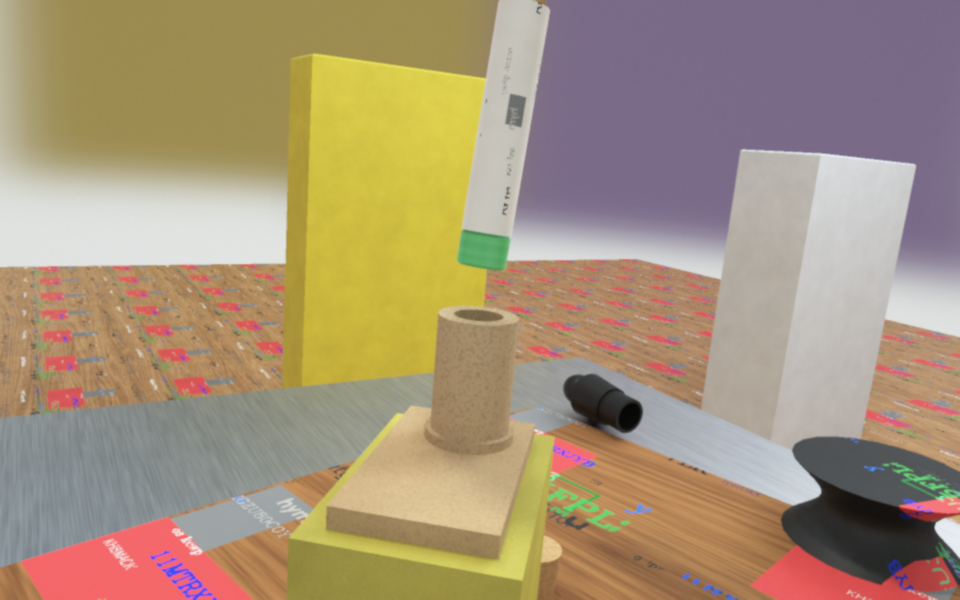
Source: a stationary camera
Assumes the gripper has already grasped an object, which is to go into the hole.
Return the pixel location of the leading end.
x=480, y=266

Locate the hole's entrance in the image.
x=478, y=315

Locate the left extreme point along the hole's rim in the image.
x=453, y=313

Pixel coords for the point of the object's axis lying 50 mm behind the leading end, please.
x=505, y=119

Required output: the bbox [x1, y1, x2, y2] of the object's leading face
[459, 262, 502, 270]

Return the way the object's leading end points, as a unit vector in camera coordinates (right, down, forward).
[-0.16, 0.98, 0.11]

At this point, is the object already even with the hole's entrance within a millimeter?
No

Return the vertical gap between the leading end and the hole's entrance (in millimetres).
18 mm

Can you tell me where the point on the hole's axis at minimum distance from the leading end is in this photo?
x=483, y=264

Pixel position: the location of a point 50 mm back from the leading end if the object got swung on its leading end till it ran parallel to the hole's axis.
x=493, y=116

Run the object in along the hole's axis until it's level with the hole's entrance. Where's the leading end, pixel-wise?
x=476, y=318

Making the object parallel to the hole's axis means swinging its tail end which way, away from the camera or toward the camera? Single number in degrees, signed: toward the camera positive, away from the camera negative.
5

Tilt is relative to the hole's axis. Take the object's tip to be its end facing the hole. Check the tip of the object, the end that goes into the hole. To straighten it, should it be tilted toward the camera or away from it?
Away from it

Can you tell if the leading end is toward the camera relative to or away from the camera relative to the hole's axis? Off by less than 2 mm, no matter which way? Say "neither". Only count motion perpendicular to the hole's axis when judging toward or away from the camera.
Toward

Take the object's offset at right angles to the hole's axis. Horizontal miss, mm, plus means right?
-1 mm

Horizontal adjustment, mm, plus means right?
1 mm

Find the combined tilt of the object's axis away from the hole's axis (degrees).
7°
